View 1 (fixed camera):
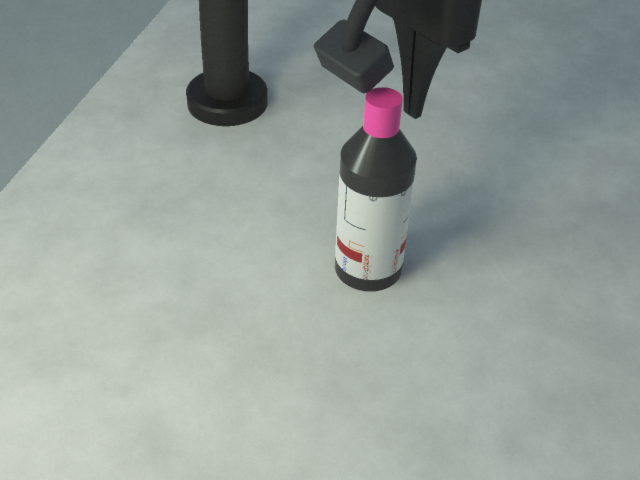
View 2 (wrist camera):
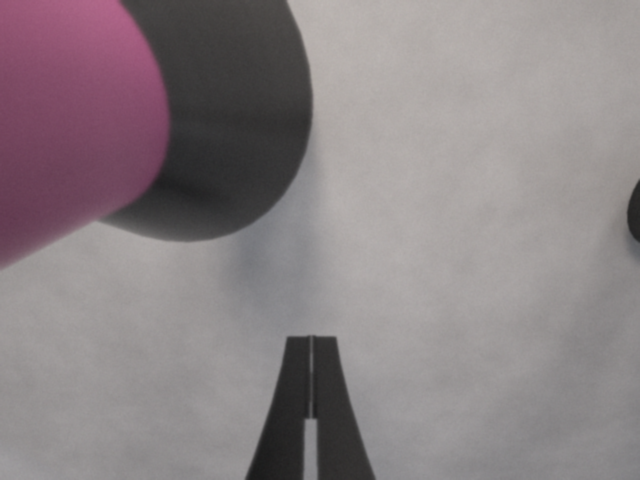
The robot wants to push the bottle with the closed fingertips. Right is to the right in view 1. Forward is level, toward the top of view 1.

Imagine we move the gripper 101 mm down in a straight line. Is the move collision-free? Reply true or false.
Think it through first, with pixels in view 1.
Path of the gripper's tip: (412, 114) to (401, 203)
Height above the table: 120 mm to 19 mm
After 7 mm, the body of the gripper hits the bottle at (366, 100).
Answer: false
